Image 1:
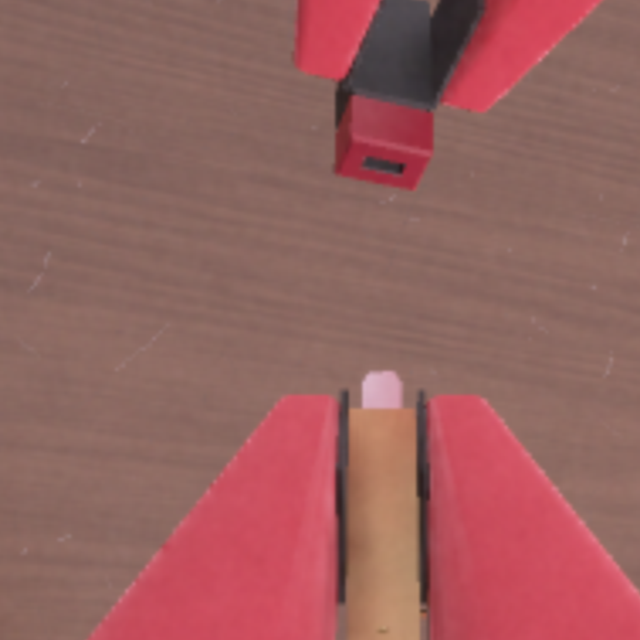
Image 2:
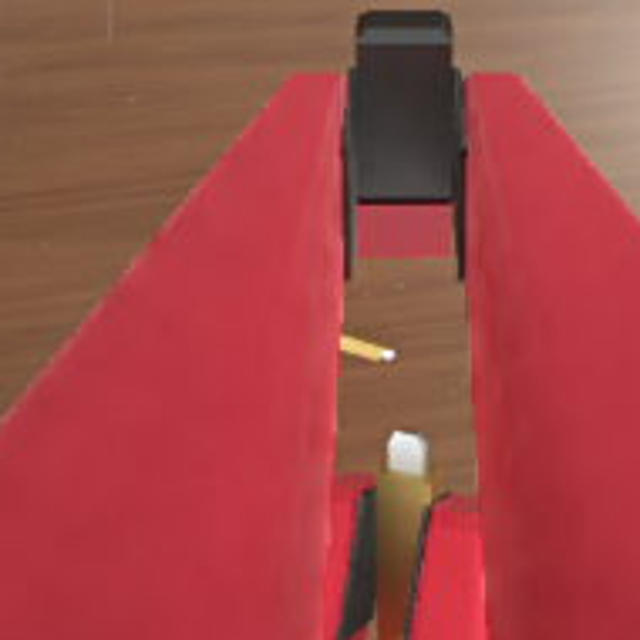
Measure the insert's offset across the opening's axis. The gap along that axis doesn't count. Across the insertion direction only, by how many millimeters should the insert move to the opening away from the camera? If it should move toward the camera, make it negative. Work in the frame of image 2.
-1.7 mm
